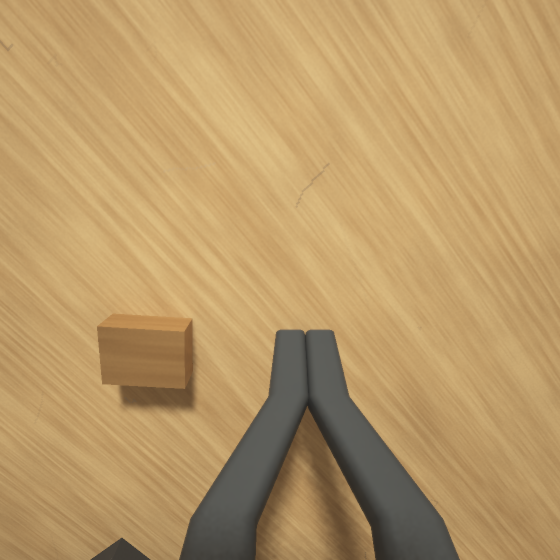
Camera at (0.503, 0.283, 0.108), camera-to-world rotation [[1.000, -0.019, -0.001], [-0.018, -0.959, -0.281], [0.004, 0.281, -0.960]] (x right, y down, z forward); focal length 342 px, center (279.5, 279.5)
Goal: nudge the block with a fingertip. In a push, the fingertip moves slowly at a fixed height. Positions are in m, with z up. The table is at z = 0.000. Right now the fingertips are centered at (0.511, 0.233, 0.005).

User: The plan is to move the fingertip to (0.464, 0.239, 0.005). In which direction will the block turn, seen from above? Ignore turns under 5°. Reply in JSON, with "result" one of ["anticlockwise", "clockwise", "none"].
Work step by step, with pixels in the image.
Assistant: The push goes from (304, 339) to (159, 324).
In the image, it goes mostly left.
The center of mass is at (148, 350).
The push's line passes above the center of mass.
Pushing left, above the center of mass, turns it counterclockwise.
Answer: {"result": "anticlockwise"}
